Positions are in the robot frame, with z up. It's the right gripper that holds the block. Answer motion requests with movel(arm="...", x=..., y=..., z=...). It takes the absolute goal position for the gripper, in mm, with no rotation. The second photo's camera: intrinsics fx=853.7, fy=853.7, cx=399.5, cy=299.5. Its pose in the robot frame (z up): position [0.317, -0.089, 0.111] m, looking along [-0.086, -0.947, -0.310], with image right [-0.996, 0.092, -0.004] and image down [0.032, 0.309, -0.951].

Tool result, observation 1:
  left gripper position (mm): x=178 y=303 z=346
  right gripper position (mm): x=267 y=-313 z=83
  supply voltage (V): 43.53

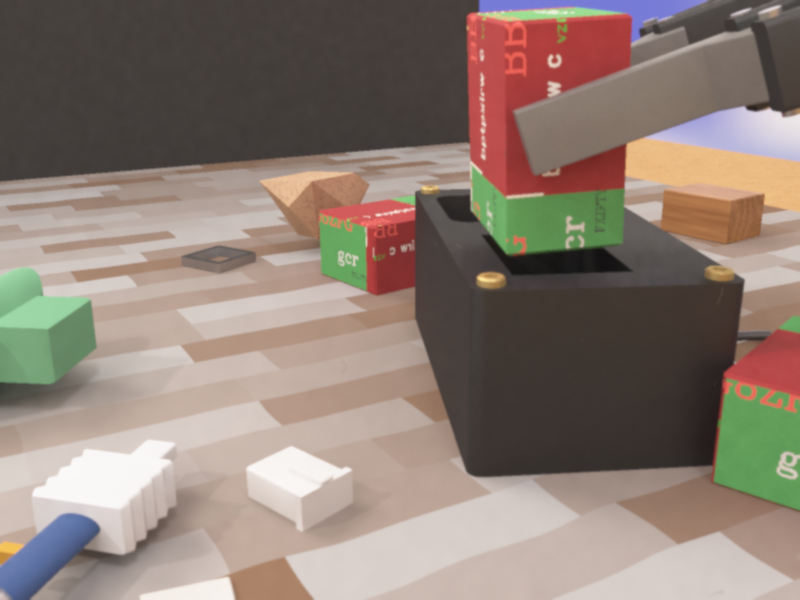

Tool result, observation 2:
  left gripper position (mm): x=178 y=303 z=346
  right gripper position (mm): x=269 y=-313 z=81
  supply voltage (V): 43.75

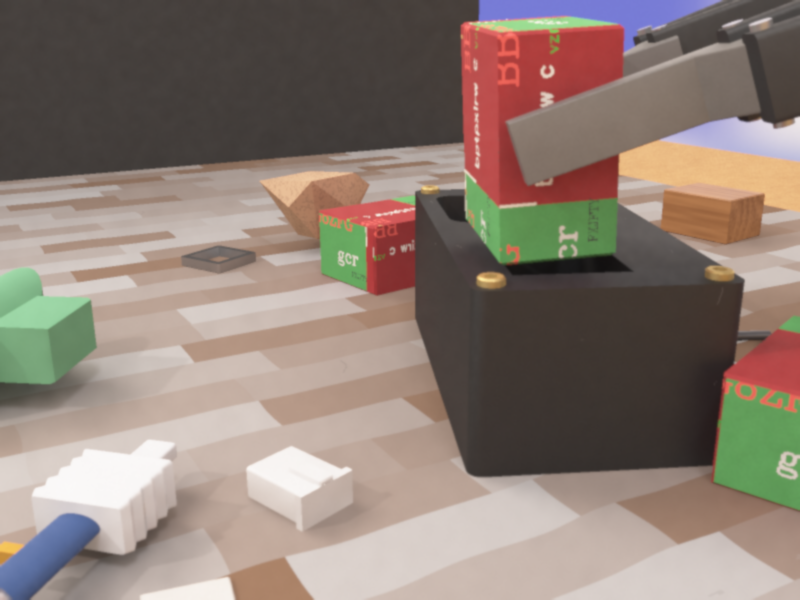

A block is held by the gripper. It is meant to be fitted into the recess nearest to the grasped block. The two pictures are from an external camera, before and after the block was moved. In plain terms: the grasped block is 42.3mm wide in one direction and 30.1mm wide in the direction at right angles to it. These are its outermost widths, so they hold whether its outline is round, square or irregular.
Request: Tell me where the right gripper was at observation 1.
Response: x=267 y=-313 z=83
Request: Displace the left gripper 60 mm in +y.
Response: movel(arm="left", x=178, y=363, z=346)
